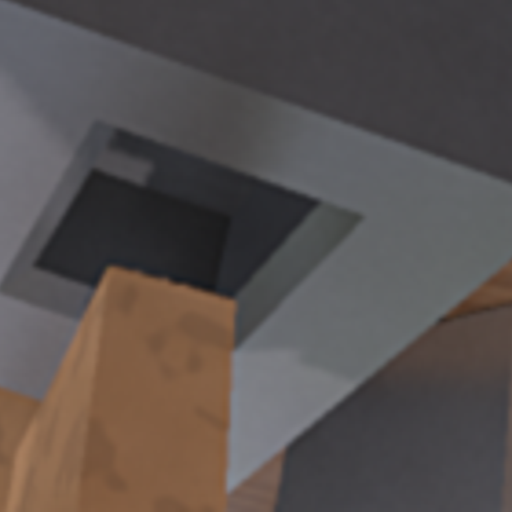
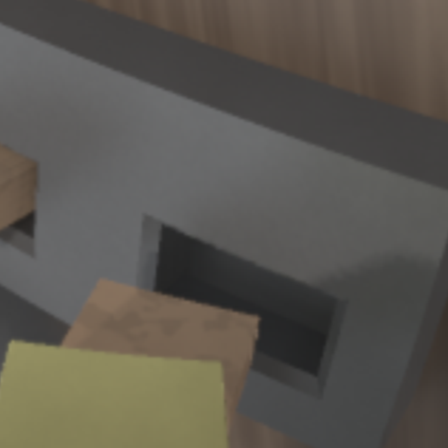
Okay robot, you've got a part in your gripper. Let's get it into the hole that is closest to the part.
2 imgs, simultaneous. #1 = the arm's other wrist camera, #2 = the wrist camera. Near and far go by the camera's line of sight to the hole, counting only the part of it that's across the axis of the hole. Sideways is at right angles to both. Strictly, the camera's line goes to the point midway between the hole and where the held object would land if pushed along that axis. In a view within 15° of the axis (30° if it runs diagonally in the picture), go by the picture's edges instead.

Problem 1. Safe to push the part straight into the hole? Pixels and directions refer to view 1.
Not yet. Swing the part's tail end 7° to the left and 16° further from the camera, pivoting on its tip. Move the part 3.4 mm nearer to the camera. Then push it straight in.

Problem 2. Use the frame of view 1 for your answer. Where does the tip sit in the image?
(122,370)

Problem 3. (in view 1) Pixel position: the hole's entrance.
(163,257)

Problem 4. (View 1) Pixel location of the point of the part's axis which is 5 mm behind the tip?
(112,459)

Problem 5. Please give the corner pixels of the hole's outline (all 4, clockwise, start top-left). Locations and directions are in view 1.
(116,142), (327,217), (201,352), (24,291)

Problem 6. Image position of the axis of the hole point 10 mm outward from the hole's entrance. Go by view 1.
(114,454)

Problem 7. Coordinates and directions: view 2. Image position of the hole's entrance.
(231,308)

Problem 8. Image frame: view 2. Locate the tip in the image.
(177,318)

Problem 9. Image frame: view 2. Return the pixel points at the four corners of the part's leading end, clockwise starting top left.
(108,280), (254,316), (247,353), (106,317)

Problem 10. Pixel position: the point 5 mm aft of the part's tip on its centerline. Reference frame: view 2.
(163,350)

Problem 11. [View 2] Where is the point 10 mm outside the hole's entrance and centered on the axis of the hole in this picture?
(179,358)

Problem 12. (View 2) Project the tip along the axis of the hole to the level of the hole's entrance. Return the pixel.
(203,295)

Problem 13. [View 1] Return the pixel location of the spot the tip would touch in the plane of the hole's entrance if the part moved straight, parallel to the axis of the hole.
(145,280)

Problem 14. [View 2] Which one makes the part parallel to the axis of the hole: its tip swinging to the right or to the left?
right
